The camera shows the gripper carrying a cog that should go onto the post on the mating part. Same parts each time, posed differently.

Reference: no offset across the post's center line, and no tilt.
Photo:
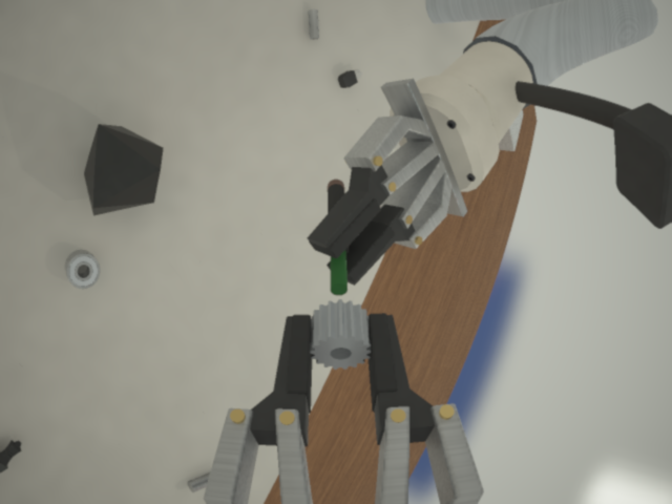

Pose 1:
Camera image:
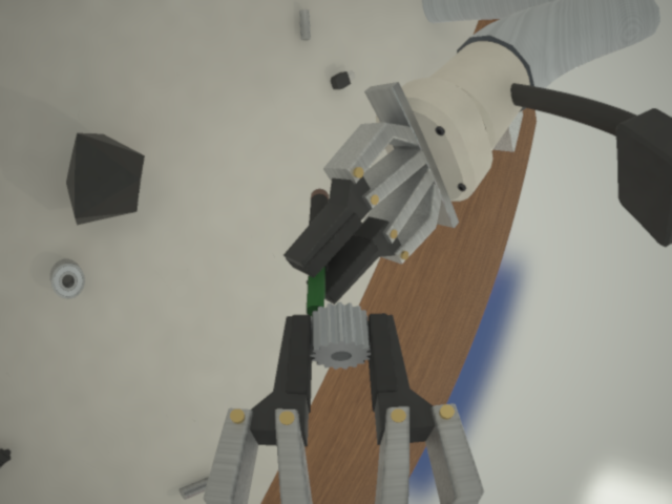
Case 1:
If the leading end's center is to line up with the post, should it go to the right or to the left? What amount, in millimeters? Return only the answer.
left, 9 mm
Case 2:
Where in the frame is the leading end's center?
[339, 318]
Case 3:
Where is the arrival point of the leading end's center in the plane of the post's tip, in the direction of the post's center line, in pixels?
[338, 311]
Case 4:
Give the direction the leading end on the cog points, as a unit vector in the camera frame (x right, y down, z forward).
[-0.04, -0.71, 0.70]
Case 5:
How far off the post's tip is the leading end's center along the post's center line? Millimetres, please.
4 mm
